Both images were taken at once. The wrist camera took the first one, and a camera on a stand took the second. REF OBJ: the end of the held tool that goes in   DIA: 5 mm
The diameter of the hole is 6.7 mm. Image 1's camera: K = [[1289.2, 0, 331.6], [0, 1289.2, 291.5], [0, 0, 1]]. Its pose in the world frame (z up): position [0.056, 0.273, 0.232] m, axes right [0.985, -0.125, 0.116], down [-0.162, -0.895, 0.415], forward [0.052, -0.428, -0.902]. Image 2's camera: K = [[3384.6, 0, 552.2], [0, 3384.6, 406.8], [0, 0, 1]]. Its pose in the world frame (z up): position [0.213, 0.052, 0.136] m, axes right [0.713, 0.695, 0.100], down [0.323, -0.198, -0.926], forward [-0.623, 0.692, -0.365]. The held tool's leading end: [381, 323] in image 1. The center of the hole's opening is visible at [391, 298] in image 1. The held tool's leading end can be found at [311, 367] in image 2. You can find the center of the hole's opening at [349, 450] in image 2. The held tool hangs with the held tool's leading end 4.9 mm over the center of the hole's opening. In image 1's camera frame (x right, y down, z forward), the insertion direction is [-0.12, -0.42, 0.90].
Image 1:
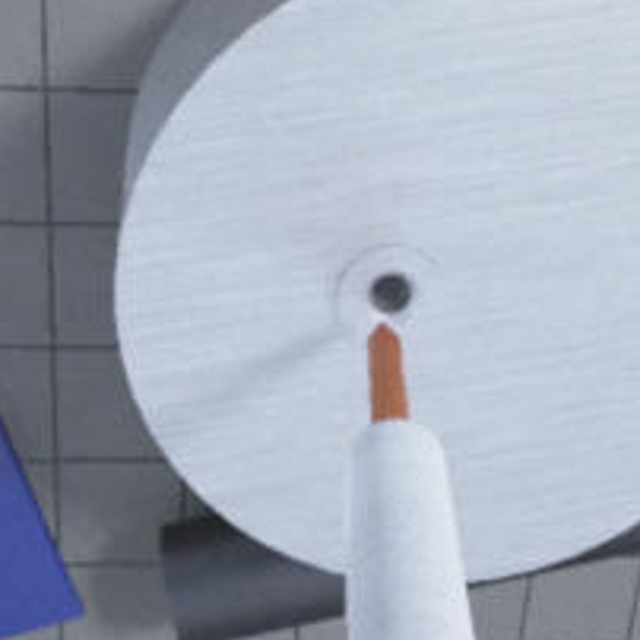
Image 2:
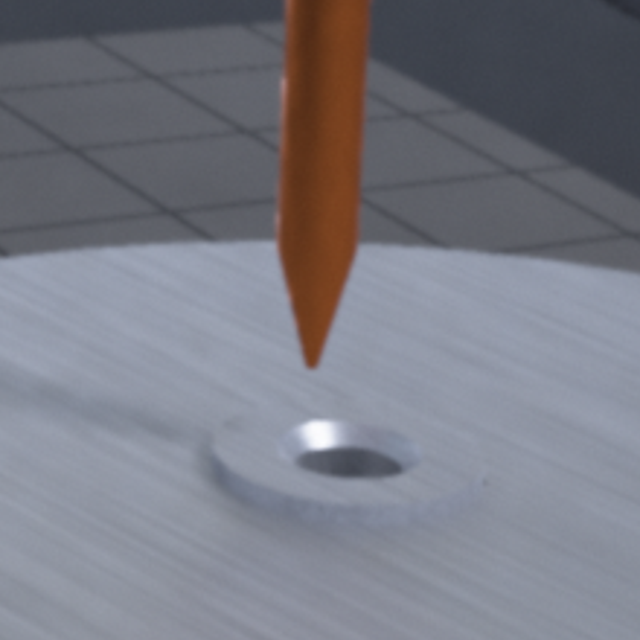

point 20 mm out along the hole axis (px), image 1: [414, 358]
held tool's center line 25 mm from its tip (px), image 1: [388, 399]
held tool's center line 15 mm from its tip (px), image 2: [322, 126]
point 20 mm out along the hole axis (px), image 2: [375, 140]
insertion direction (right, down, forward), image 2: [-0.10, 0.93, 0.37]
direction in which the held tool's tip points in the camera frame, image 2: [-0.06, 0.97, 0.25]
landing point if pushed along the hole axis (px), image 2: [305, 441]
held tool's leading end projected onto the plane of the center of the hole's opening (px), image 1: [377, 309]

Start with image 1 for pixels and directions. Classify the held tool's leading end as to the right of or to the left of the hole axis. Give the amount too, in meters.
0.0027 m left

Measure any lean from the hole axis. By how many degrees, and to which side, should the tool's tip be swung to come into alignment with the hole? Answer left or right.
5 degrees, left

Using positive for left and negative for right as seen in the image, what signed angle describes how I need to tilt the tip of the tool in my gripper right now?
5°

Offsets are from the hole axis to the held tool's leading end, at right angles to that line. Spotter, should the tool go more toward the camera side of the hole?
Yes

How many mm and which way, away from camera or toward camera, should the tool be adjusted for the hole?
0.9 mm toward the camera.

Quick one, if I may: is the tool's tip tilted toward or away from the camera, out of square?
Away

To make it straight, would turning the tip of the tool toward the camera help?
Yes

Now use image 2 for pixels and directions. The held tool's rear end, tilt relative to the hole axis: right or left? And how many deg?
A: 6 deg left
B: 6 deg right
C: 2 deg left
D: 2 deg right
C
